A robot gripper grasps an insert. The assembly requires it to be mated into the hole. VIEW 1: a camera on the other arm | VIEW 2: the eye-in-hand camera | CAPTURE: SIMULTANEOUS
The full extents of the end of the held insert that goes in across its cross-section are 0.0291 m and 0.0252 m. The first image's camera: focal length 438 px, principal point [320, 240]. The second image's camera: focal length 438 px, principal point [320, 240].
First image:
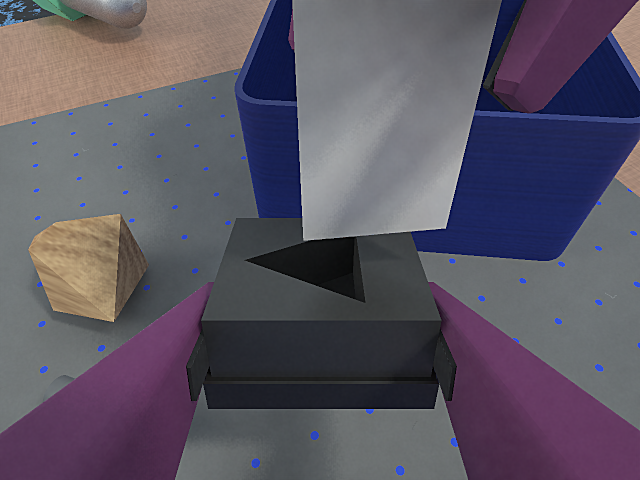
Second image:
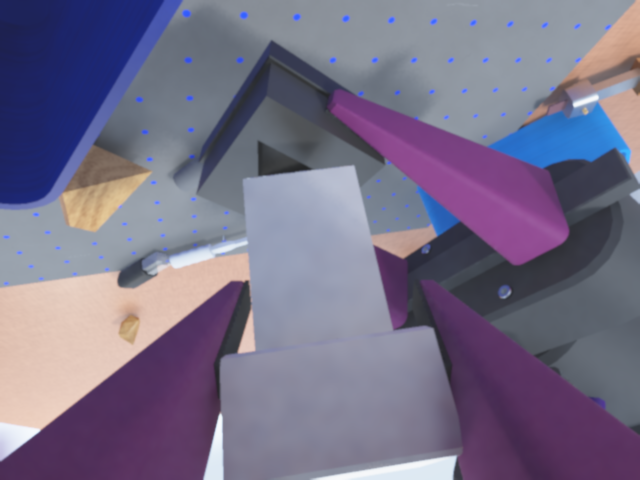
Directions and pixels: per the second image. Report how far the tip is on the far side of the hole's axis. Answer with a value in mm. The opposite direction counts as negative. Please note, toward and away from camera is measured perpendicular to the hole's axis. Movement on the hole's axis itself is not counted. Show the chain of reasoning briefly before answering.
The second image: tip at [300, 189], hole at [286, 180]
The first image: tip at [367, 211], hole at [321, 260]
Let g be the gap along the axis, d the offset away from the second image's camera, and s the offset to the right in the second image
s ≈ 4.0 mm
In the second image it looks 2.1 mm out along the axis: 0.71 g + 0.7 d - 0.01 s = 2.1
In the first image it looks 10.6 mm out along the axis: 0.83 g - 0.28 d - 0.48 s = 10.6
Solving: g = 12.0 mm, d = -9.1 mm
Answer: -9.1

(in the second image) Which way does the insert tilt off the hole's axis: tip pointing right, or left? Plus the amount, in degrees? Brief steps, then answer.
Tip at [300, 189]
50 mm back along its center line: [327, 371]
If it were straight, that would be at [291, 364]
The difference has a component of 37.9 px right
At about 4.67 px/mm, that's 37.9 / 4.67 = 8.1 mm
Its back end leans asin(8.1 / 50) = 9° that way, so its tip points left
Answer: Left, 9°

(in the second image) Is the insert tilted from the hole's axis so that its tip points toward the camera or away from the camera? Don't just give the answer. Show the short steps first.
If it were straight, the insert would be seen about 46° from end-on
It's seen about 53° from end-on
Its back end leans 53 - 46 = 7° away from the camera, so its tip points toward the camera
Answer: Toward

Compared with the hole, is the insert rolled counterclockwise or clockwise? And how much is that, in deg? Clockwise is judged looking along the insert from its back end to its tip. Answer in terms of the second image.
Counterclockwise, 37°
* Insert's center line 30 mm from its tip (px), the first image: [378, 72]
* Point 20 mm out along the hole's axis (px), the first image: [321, 178]
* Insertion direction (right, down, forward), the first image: [0.00, 0.85, 0.52]
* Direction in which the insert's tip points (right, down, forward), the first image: [0.01, 0.74, 0.67]
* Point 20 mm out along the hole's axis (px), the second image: [283, 231]
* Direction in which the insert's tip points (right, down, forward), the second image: [-0.14, -0.86, 0.50]
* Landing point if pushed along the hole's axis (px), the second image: [301, 159]
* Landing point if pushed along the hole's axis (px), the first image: [364, 257]

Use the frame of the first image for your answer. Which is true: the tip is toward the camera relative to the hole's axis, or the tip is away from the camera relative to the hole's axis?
Away
